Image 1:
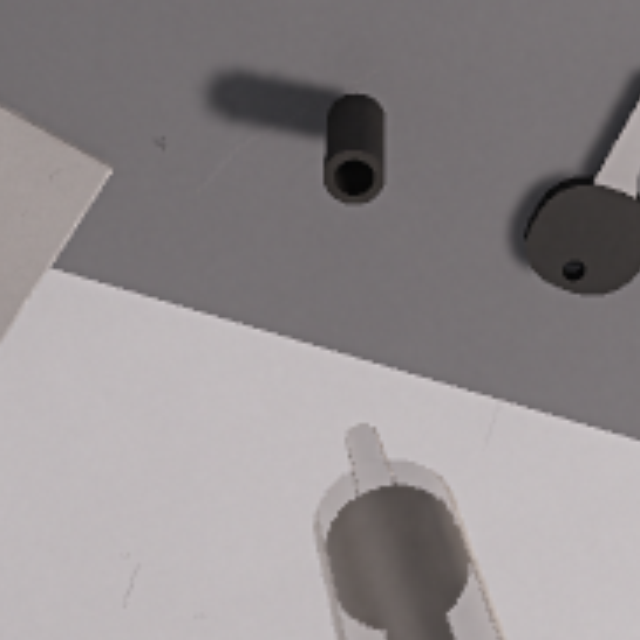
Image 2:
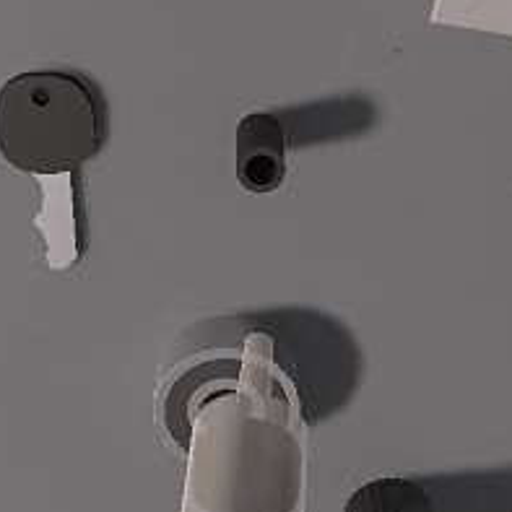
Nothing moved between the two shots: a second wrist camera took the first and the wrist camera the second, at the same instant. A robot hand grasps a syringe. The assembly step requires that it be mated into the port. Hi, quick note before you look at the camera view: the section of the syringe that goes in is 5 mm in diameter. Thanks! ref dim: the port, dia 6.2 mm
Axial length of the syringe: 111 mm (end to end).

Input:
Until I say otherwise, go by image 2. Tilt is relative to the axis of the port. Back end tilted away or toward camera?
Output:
away

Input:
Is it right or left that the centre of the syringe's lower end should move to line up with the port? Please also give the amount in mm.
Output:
1.9 mm right

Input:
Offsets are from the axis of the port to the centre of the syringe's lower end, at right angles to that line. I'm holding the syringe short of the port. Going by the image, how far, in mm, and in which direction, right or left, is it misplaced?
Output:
1.9 mm, left

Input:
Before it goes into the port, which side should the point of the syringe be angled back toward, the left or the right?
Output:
It should be angled back toward the left.

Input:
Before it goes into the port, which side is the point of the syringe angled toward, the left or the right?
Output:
It's angled toward the right.
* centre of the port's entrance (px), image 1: x=354, y=177
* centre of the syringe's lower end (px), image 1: x=361, y=438
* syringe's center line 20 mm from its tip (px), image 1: x=387, y=526
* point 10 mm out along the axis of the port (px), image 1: x=352, y=210
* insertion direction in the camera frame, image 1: [0.00, -0.56, 0.83]
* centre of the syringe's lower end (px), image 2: x=259, y=343
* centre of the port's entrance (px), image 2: x=261, y=170
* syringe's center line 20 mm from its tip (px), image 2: x=250, y=438
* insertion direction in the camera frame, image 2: [0.03, -0.54, 0.84]
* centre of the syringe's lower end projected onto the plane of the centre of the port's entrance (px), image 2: x=251, y=176
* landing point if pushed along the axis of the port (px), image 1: x=368, y=175

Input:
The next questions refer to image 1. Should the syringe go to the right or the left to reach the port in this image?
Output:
The left

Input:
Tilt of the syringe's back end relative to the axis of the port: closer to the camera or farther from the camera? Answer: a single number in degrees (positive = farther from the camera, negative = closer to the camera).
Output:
-9
